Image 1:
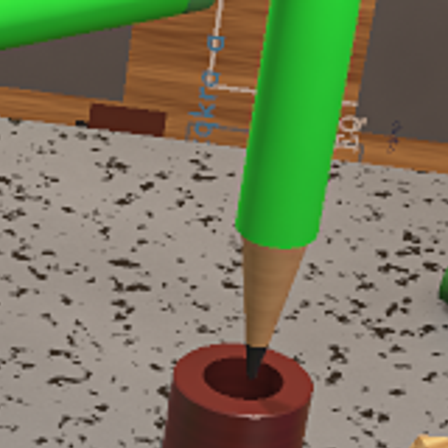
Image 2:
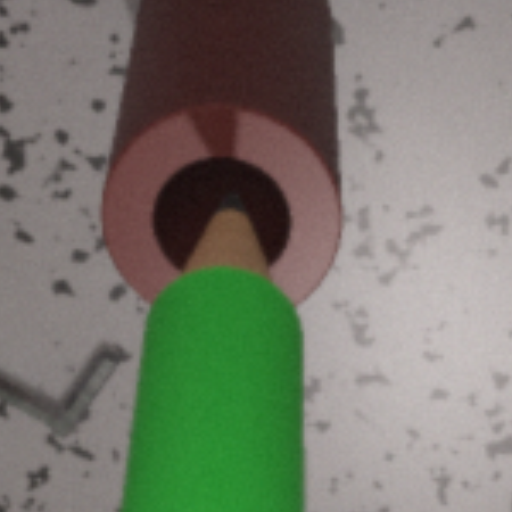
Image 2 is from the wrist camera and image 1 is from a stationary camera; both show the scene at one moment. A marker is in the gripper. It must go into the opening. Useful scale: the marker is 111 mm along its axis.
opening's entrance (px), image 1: (243, 378)
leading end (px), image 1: (251, 377)
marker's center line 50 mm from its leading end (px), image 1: (291, 139)
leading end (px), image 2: (232, 198)
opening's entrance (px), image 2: (221, 222)
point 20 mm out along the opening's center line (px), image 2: (216, 305)
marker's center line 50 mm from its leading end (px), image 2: (218, 436)
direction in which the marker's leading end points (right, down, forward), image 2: [-0.02, -0.61, 0.79]
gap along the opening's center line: 2.9 mm
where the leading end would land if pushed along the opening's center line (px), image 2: (232, 187)
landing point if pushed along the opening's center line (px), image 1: (248, 390)

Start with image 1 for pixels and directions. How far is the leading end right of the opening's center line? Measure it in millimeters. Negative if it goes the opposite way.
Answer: 1.5

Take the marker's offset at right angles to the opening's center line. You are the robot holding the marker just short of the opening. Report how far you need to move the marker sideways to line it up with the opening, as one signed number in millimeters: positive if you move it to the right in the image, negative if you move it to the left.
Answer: -1.5 mm

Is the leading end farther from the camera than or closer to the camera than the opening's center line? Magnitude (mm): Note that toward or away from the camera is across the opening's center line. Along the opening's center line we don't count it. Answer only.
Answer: closer, 4.3 mm

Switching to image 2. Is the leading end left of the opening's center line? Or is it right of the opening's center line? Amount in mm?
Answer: right, 1.0 mm
